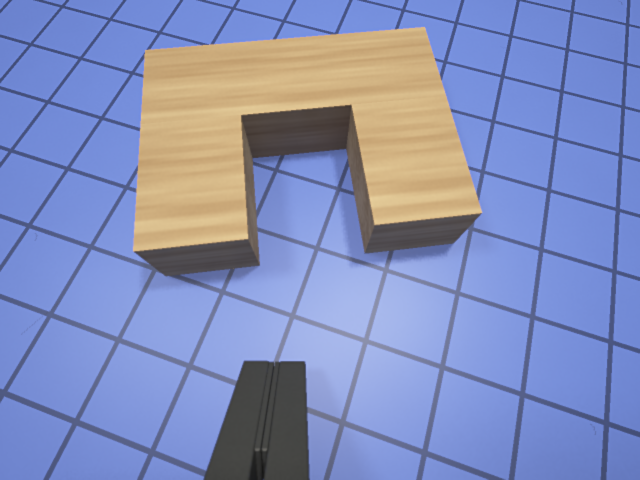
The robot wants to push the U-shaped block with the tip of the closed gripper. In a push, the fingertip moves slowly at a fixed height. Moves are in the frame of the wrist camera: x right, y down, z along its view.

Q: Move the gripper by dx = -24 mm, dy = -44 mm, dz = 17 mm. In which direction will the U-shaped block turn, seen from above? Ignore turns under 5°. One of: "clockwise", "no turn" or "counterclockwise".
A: clockwise
